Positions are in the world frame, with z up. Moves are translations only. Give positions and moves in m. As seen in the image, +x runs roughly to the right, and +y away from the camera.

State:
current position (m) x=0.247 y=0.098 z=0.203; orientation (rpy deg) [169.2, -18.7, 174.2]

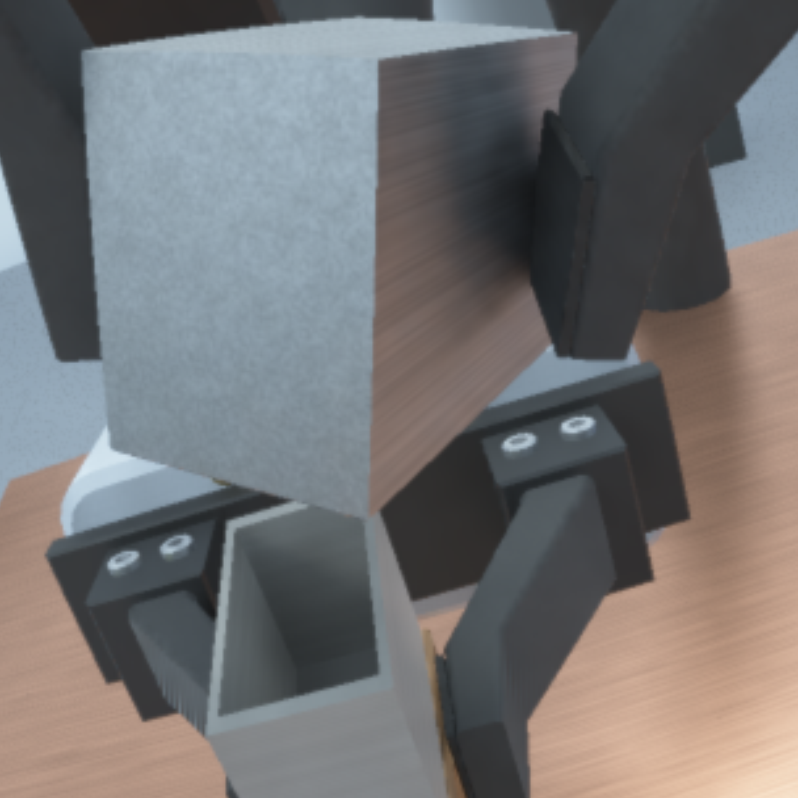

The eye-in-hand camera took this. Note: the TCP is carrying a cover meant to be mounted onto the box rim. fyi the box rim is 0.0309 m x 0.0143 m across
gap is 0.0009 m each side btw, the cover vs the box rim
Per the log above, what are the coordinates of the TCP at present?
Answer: x=0.247 y=0.098 z=0.203
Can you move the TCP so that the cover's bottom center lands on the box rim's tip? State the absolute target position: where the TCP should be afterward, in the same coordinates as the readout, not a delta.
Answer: x=0.236 y=0.096 z=0.188
